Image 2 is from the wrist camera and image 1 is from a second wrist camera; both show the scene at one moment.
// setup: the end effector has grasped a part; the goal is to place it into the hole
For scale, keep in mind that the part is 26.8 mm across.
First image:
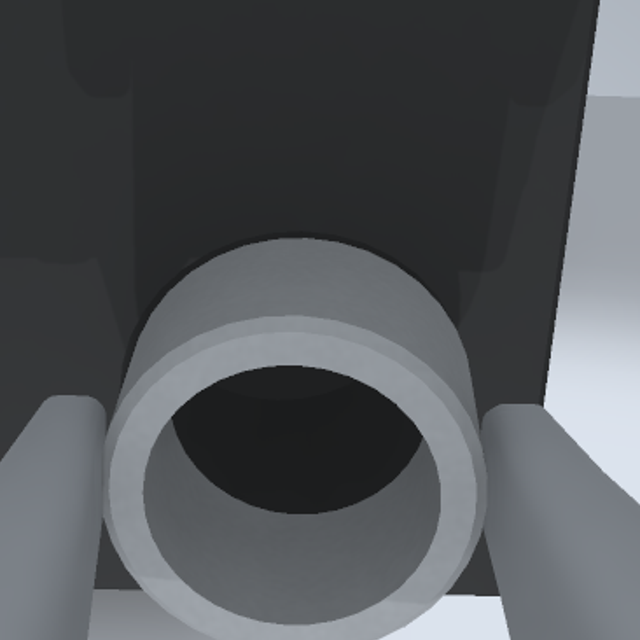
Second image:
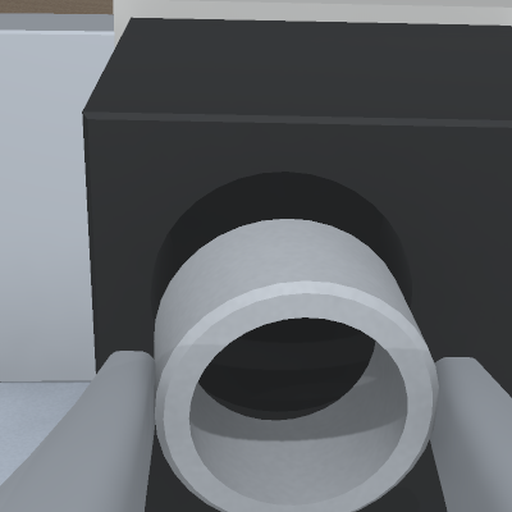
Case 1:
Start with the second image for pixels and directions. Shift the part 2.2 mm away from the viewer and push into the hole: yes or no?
No. That move goes the wrong way. Tilt the part's rear end 4 degrees to the left, pivoting on its leading end. Move the part 2.2 mm toward the viewer. Then guide it straight in.
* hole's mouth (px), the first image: [293, 395]
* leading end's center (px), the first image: [298, 401]
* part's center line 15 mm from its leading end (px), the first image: [291, 495]
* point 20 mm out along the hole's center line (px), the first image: [305, 525]
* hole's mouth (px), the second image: [281, 298]
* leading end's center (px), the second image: [281, 338]
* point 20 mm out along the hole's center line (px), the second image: [287, 387]
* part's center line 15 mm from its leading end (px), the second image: [298, 411]
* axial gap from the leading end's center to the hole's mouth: 5.3 mm
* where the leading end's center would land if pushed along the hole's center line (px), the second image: [279, 317]
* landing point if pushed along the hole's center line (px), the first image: [296, 371]
